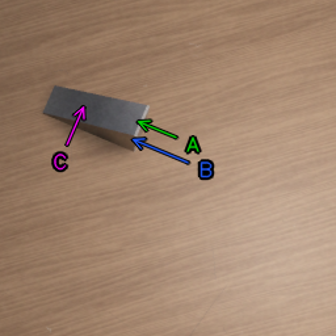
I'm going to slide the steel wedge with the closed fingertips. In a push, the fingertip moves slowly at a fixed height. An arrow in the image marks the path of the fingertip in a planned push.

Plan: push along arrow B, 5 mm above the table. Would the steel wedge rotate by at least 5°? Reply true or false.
false
